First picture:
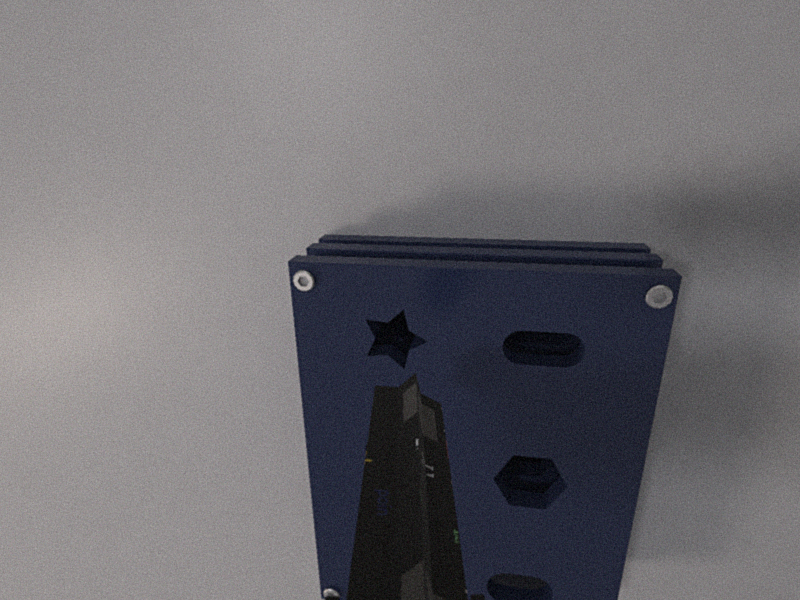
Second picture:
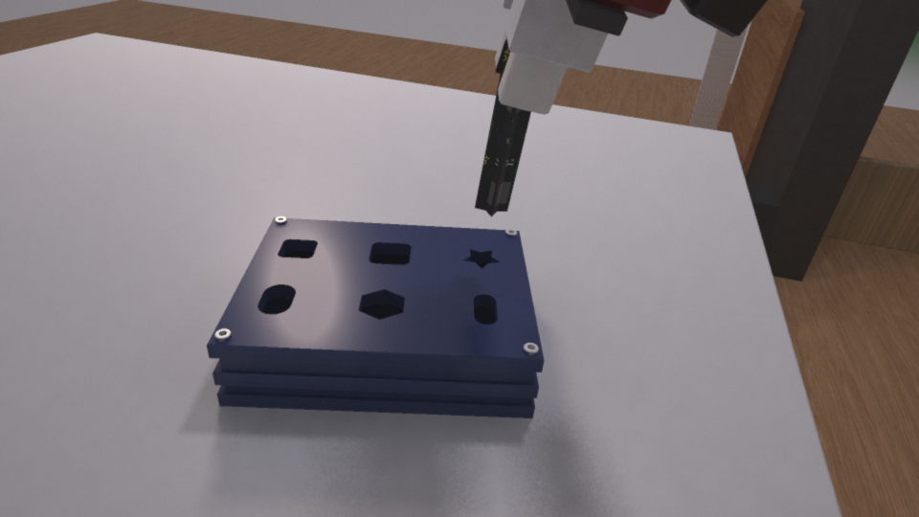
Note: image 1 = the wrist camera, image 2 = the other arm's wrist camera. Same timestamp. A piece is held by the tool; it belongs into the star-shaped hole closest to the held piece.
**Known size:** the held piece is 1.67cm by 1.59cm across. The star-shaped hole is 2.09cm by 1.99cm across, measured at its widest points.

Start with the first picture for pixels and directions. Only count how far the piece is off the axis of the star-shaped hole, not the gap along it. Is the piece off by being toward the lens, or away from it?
Toward the lens, 4 mm.
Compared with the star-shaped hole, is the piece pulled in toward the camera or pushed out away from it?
Pulled in
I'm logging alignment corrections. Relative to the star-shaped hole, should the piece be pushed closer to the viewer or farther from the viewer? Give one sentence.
It should be pushed farther from the viewer.
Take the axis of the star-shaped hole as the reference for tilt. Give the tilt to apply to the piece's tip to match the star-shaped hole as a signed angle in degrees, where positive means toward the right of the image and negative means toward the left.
+8°
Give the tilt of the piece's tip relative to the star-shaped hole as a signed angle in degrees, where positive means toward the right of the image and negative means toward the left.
-8°
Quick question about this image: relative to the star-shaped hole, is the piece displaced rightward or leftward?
It's displaced rightward.
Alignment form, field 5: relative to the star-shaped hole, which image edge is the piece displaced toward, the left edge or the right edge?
Right edge
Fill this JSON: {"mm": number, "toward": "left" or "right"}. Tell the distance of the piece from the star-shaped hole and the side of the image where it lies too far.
{"mm": 9, "toward": "right"}
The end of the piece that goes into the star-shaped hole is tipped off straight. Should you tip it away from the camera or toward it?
toward
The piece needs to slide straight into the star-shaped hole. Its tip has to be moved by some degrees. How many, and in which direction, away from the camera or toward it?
7 degrees, toward the camera.
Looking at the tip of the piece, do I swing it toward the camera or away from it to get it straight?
Toward
